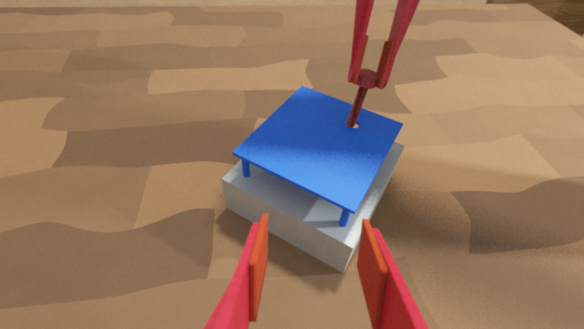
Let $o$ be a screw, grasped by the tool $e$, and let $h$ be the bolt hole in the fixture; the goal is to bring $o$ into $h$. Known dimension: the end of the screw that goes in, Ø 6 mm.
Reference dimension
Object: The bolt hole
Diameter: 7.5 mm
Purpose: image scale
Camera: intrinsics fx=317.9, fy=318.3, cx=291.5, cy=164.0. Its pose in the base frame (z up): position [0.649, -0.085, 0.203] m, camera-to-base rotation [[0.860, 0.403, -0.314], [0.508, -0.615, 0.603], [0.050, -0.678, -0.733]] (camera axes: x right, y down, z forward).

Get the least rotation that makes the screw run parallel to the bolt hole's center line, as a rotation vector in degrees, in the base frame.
[4, -4, 0]
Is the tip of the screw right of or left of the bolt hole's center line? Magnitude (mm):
Left, 2 mm
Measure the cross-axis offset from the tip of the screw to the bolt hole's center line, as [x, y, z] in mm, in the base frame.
[1.6, 3.8, 0.0]
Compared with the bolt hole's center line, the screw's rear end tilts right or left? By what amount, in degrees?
Right, 5°
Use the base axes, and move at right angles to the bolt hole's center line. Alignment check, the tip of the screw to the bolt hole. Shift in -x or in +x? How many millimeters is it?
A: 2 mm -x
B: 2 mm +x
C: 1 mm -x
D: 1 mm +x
B
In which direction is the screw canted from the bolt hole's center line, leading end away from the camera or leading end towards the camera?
Towards
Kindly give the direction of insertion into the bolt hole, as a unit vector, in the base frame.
[0.00, 0.00, -1.00]
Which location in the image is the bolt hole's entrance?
(354, 123)
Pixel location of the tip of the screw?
(350, 124)
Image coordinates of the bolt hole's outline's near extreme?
(353, 127)
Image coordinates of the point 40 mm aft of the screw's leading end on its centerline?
(368, 74)
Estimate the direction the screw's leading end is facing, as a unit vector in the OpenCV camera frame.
[-0.15, 0.69, 0.71]
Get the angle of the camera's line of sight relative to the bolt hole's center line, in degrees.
52°
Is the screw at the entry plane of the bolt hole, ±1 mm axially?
Yes
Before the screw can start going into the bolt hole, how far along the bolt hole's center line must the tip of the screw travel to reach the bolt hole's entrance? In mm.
1 mm
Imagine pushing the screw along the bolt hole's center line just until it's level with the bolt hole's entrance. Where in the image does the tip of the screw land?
(350, 125)
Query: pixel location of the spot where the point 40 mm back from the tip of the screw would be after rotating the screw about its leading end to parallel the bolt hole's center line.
(362, 74)
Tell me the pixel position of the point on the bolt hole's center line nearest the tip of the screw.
(354, 122)
